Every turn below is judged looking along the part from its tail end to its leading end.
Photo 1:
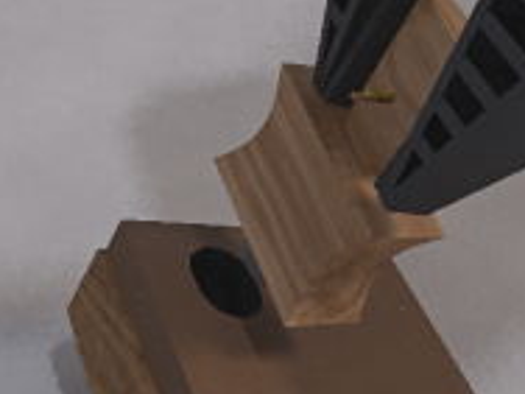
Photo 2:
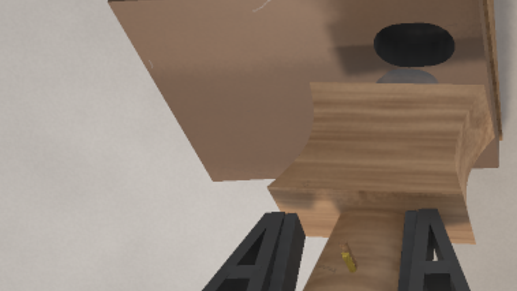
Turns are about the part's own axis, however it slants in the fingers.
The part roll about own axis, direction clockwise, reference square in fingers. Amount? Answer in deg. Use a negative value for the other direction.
-6
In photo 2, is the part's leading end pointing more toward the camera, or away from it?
Away
